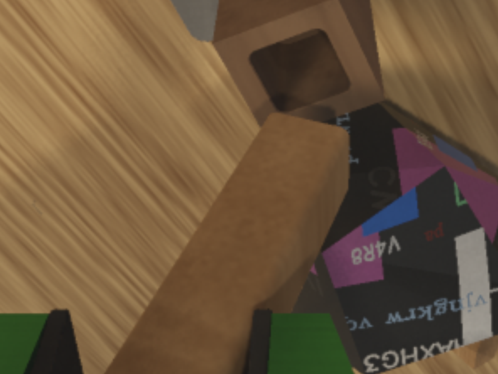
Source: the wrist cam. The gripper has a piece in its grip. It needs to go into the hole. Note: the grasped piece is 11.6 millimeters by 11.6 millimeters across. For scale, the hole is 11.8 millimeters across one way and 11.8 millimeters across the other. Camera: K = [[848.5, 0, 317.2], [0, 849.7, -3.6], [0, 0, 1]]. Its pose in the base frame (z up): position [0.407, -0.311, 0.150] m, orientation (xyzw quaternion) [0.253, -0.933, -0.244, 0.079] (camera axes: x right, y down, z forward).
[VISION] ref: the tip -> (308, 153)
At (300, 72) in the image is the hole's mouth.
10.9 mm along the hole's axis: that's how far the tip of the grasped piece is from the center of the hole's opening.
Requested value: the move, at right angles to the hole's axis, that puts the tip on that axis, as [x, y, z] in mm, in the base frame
[3.7, -4.4, 0.0]
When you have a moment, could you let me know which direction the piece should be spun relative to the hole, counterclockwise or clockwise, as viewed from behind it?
Counterclockwise
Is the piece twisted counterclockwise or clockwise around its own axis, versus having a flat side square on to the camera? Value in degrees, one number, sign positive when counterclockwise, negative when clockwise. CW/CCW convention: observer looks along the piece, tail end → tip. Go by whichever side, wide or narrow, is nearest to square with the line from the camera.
22
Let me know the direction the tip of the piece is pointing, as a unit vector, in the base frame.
[-0.30, -0.20, -0.93]
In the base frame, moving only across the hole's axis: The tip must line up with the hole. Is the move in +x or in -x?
+x
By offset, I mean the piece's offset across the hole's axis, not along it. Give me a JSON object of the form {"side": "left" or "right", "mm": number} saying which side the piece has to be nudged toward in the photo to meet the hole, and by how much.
{"side": "left", "mm": 0.9}
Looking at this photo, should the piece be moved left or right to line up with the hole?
It should be moved left.
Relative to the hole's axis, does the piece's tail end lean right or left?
left
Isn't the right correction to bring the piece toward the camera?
Yes
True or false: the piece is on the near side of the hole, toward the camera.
False
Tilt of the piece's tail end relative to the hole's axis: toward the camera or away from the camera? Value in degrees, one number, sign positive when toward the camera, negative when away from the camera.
-1
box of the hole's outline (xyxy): [246, 26, 353, 115]
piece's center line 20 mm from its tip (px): (249, 261)
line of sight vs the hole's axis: 35 degrees
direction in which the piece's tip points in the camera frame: [0.34, -0.49, 0.81]
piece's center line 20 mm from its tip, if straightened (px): (310, 266)
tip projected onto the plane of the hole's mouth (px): (307, 104)
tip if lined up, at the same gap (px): (301, 119)
